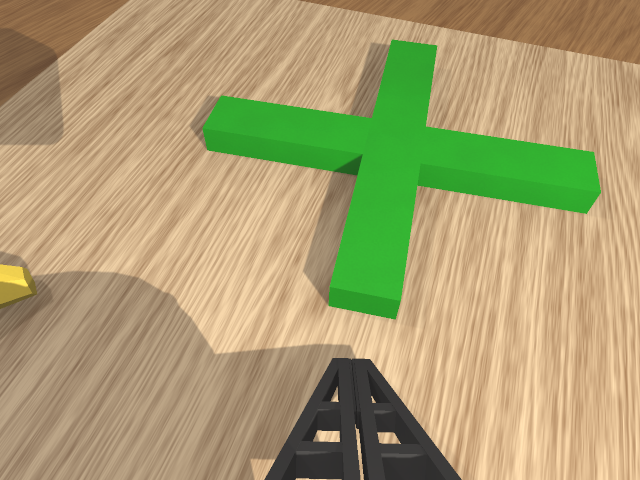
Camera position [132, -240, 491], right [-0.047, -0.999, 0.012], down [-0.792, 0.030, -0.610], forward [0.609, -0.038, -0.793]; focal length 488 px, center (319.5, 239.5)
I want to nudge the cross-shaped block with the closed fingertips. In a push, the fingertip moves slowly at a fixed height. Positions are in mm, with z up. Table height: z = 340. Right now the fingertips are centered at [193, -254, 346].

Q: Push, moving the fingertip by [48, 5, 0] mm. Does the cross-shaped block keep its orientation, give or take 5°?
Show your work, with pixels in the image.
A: The push goes from [351, 366] to [326, 245].
In the image, it goes mostly up.
The center of mass is at [393, 151].
The push's line passes left of the center of mass.
Pushing up, left of the center of mass, turns it clockwise.
Answer: No
